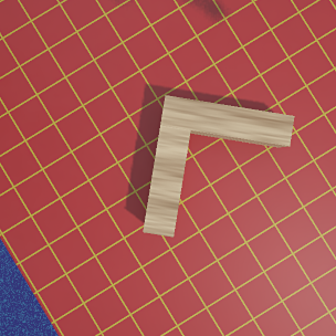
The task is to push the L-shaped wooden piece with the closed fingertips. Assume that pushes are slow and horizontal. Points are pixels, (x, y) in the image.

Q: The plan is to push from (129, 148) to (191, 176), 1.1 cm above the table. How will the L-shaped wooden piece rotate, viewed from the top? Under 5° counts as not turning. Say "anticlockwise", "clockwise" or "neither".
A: anticlockwise

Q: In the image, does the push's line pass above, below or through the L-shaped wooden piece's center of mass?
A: Below it

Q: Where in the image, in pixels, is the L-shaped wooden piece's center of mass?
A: (198, 148)

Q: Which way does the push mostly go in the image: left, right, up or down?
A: right
